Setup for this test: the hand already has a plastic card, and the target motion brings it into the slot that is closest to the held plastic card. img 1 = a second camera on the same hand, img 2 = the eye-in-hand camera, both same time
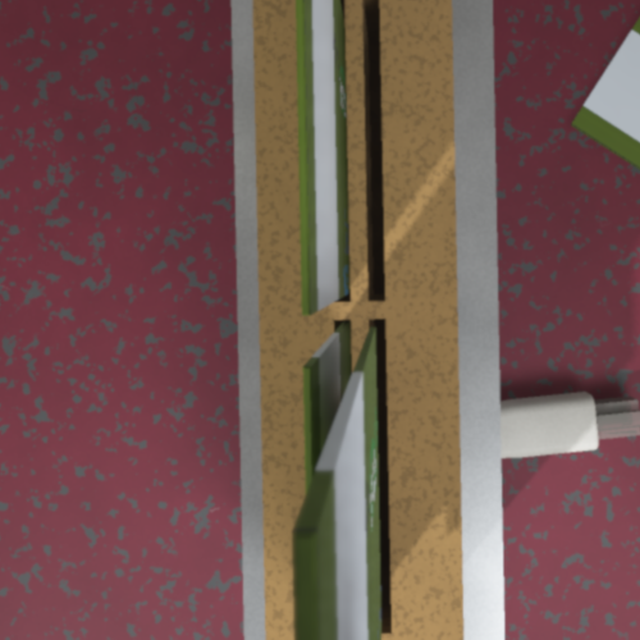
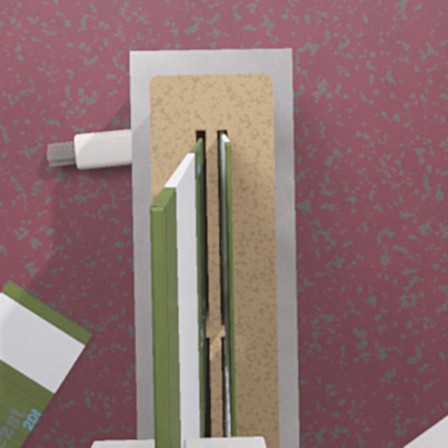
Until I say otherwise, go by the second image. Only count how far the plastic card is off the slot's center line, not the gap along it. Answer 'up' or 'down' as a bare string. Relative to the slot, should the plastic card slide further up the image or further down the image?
up

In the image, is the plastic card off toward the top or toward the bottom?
Bottom
